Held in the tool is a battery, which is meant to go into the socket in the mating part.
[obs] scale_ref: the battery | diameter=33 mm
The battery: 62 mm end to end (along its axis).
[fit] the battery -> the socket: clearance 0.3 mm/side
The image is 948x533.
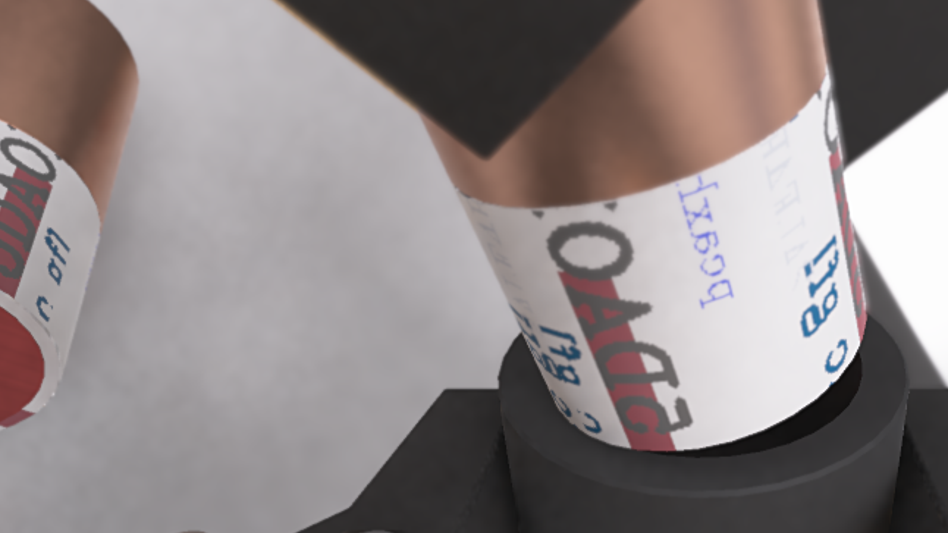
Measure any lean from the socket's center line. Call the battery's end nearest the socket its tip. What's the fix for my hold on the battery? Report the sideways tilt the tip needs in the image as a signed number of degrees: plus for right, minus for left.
-13°
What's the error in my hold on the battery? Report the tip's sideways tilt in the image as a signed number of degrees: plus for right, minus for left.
13°
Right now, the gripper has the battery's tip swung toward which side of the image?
Right
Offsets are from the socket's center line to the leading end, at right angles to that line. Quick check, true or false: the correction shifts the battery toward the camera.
False
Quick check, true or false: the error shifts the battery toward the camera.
True
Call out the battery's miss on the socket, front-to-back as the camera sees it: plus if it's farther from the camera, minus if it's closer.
-2.1 mm
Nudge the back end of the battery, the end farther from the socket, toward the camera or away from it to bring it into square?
Away from it
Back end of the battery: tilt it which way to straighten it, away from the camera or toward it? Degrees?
Away from the camera, 7°
